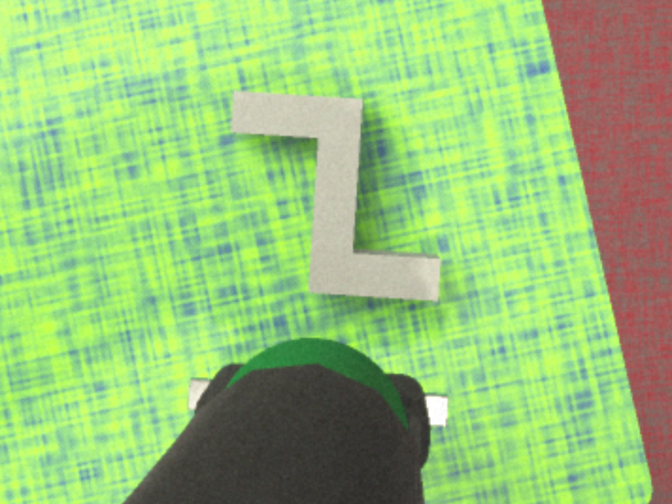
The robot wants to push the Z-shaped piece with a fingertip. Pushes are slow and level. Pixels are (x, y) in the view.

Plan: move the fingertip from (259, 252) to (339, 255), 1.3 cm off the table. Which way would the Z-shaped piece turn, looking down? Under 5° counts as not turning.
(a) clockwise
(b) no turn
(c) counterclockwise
c
